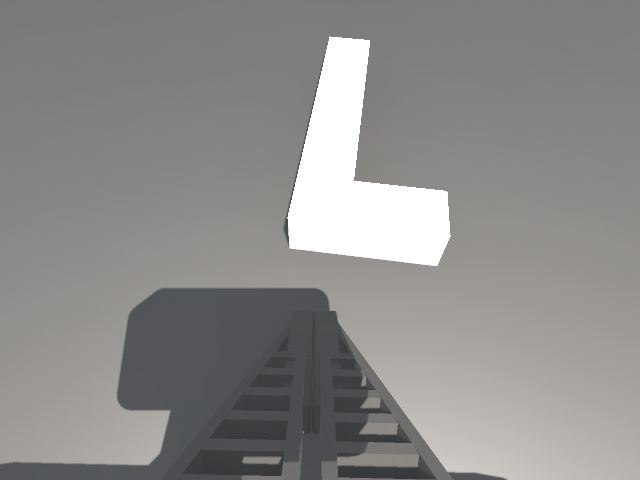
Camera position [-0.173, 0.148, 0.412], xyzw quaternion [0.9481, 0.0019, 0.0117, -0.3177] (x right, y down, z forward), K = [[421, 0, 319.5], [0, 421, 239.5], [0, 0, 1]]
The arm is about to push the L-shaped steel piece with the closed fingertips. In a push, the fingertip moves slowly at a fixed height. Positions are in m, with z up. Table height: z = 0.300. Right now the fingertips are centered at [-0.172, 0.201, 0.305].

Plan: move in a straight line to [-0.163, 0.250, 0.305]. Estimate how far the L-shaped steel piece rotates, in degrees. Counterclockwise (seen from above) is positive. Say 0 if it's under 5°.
0
